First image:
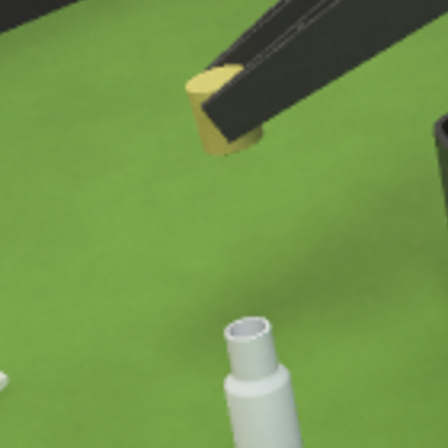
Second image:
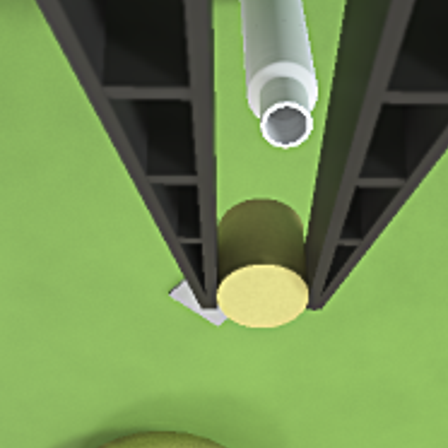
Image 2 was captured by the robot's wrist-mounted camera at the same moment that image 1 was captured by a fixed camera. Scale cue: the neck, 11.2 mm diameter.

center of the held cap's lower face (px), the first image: x=233, y=141
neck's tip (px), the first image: x=247, y=328
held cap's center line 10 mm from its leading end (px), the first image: x=223, y=103
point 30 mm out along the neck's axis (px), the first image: x=226, y=213
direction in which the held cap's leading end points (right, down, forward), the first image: [0.26, 0.95, 0.18]
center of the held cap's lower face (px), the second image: x=260, y=230
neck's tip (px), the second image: x=286, y=125
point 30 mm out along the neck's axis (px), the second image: x=296, y=207
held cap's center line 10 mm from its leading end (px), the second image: x=262, y=270
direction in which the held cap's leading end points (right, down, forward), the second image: [-0.03, -0.77, 0.64]
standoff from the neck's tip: 44.0 mm
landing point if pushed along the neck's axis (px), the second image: x=251, y=103
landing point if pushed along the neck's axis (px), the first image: x=264, y=309

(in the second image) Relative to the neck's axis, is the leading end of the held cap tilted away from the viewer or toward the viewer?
toward

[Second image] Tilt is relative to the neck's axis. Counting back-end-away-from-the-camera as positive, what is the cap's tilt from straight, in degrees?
5 degrees

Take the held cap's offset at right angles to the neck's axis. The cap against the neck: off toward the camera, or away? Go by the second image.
toward the camera

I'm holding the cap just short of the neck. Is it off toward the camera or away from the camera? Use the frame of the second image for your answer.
It's off toward the camera.
